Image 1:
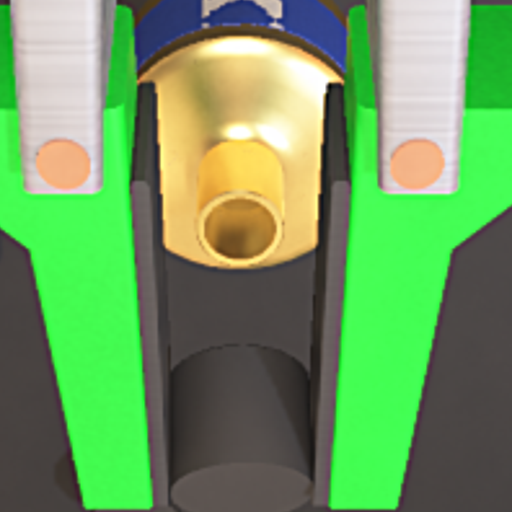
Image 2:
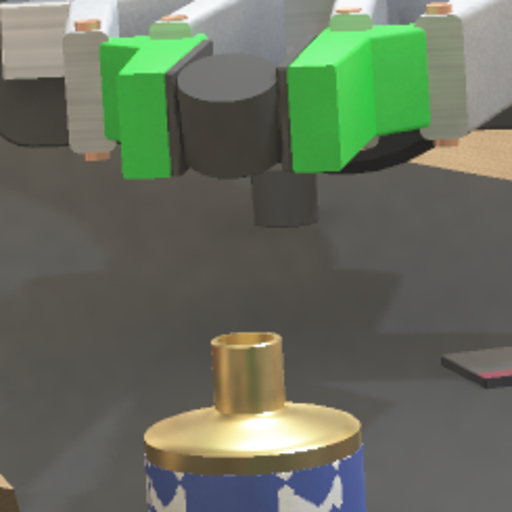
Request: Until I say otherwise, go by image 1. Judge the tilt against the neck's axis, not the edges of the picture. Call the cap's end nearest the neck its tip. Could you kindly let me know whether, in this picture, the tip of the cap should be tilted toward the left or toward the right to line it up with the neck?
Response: The tip should be tilted toward the right.
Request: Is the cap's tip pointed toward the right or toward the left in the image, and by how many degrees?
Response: Toward the left, 2°
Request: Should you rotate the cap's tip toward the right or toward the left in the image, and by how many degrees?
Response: Toward the right, 2°
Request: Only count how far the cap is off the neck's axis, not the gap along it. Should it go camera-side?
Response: No.
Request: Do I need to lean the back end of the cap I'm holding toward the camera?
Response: Yes.
